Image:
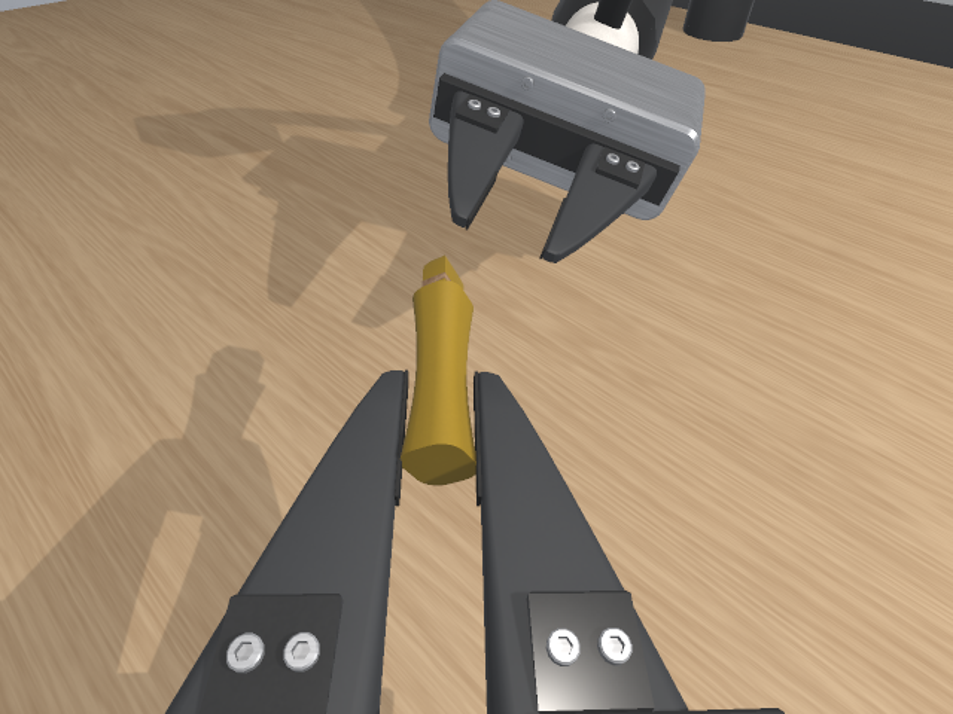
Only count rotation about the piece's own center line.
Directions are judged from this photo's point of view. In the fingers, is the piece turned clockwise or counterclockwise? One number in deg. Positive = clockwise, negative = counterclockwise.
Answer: -29

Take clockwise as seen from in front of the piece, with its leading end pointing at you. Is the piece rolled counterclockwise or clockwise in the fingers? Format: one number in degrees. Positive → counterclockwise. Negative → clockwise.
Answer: -29

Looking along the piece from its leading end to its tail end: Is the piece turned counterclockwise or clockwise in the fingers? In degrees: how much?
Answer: Clockwise, 29 deg

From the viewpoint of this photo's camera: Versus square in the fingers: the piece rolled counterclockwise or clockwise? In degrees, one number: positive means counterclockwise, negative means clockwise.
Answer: 29
